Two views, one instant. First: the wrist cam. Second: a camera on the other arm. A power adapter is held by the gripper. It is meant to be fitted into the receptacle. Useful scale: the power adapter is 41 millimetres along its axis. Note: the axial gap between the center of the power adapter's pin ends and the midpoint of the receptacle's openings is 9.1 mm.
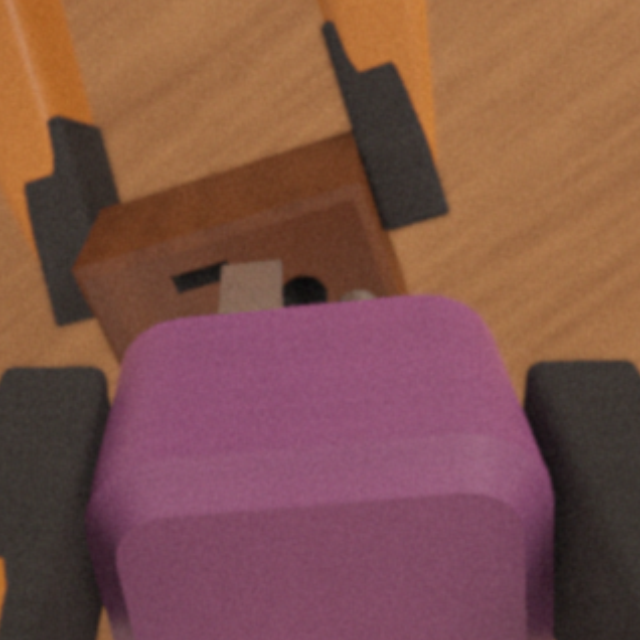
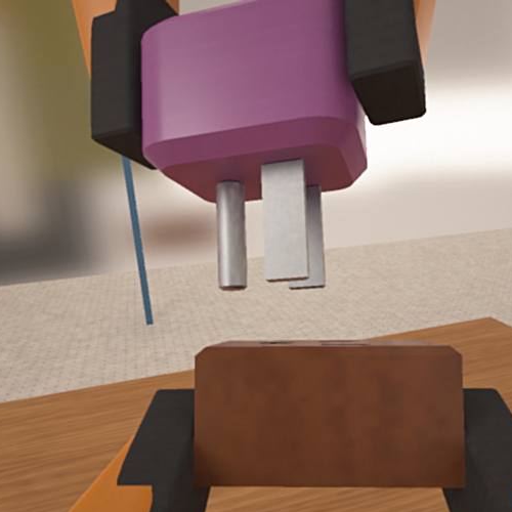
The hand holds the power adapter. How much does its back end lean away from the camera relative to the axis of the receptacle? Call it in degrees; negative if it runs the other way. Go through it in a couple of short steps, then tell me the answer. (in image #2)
If it were straight, the power adapter would be seen about 94° from end-on
It's seen about 96° from end-on
Its back end leans 96 - 94 = 2° away from the camera, so its tip points toward the camera
Answer: +2
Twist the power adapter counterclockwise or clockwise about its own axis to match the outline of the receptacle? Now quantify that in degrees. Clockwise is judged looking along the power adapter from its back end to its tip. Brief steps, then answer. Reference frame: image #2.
Across its tip, its midline runs from [220, 290] to [317, 284]
Matched to the receptacle, that would run from [216, 289] to [318, 285]
So it's rolled about 13° clockwise
Answer: 13° counterclockwise
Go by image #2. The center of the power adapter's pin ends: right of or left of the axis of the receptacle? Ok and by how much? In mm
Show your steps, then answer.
Tip at [267, 287], receptacle at [311, 342]
Gap along the axis ≈ 9.1 mm
Pushed straight in, it lands at [267, 343]
Its miss has a component of 43.8 px left
Scale that way ≈ 6.13 px/mm
Offset = 43.8 / 6.13 = 7.1 mm
Answer: 7.1 mm left
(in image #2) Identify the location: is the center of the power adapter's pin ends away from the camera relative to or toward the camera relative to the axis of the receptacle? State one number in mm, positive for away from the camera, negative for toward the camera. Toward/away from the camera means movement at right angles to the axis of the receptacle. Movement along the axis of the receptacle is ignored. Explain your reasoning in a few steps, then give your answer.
Image #2: tip at [267, 287], receptacle at [311, 342]
Image #1: tip at [304, 311], receptacle at [259, 308]
Let g be the gap along the axis, d the offset away from image #2's camera, and s the offset to the right in image #2
s ≈ -7.1 mm
In image #2 it looks 8.9 mm out along the axis: 1.0 g + 0.05 d = 8.9
In image #1 it looks -0.2 mm out along the axis: 0.52 g + 0.76 d + 0.38 s = -0.2
Solving: g = 9.0 mm, d = -2.9 mm
Answer: -2.9
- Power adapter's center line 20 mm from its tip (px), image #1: [313, 429]
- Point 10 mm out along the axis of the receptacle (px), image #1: [254, 354]
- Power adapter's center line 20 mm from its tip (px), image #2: [262, 167]
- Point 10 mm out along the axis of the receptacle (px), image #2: [310, 282]
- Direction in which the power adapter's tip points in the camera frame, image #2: [0.04, 1.00, -0.09]
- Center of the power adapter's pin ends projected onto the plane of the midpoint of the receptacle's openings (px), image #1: [305, 272]
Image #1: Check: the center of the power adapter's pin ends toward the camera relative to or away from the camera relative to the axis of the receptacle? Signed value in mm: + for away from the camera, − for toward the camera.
-5.5
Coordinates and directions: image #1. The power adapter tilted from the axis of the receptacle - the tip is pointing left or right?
Left
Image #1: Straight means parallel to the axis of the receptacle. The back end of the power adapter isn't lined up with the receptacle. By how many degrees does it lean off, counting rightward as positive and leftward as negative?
+3°
